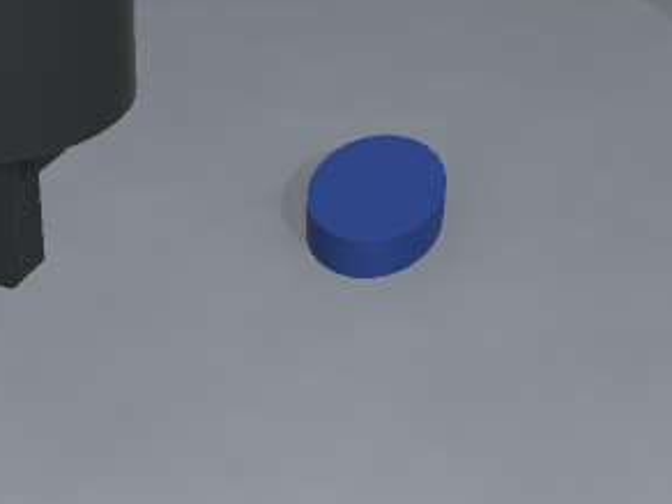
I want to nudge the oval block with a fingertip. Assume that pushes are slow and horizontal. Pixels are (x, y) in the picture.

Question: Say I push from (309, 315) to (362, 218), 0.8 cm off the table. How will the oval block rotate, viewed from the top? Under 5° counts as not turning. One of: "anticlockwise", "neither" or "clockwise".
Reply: neither
